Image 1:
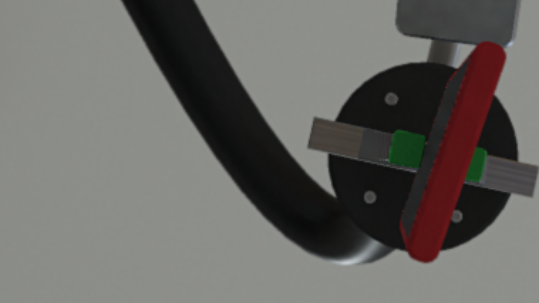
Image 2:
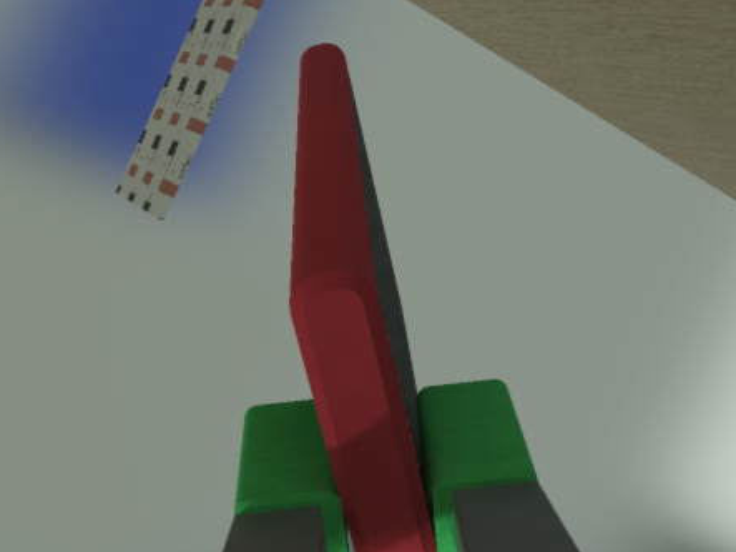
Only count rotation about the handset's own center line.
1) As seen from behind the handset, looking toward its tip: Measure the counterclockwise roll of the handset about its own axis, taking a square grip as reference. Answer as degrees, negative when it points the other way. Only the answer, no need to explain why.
7

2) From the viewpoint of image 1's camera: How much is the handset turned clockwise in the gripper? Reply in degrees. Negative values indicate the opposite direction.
7

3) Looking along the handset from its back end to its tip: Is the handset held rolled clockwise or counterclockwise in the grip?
counterclockwise

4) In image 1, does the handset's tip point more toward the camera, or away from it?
toward
